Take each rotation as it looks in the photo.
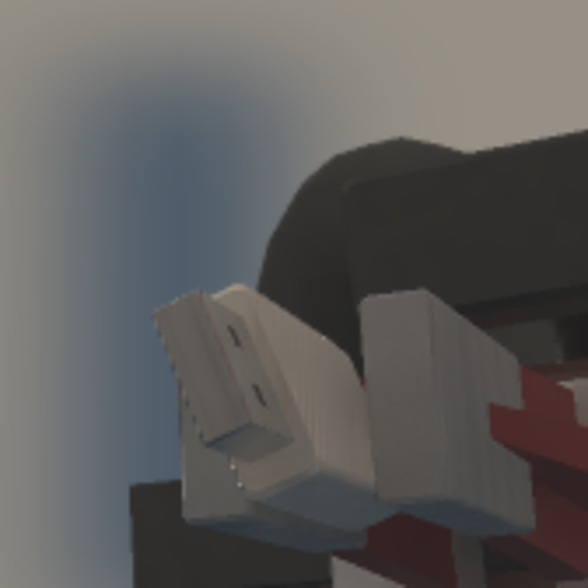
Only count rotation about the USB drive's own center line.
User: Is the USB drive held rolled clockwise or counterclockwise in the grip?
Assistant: Counterclockwise
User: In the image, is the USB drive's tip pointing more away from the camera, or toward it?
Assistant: Toward
